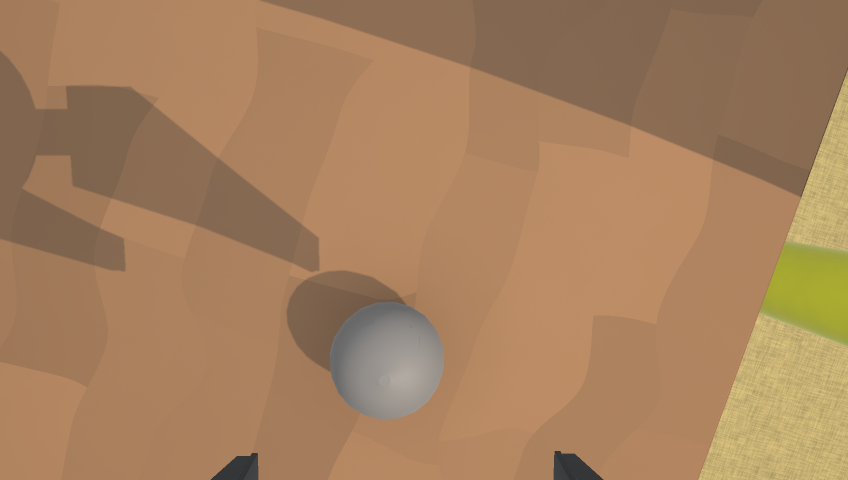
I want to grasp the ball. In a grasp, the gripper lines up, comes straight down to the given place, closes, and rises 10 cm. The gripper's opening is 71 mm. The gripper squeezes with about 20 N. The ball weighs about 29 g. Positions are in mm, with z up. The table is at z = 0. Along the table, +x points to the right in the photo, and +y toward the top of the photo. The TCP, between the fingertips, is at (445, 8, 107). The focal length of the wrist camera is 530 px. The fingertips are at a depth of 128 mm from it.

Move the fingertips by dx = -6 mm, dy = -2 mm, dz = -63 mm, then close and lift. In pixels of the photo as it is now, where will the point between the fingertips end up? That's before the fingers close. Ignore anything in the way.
(390, 385)

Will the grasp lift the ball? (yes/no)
no

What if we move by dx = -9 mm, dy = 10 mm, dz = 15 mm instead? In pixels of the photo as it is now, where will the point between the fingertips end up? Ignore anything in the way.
(363, 471)

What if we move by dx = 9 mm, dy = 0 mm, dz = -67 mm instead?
(432, 374)

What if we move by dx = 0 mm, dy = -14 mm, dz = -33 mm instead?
(407, 458)
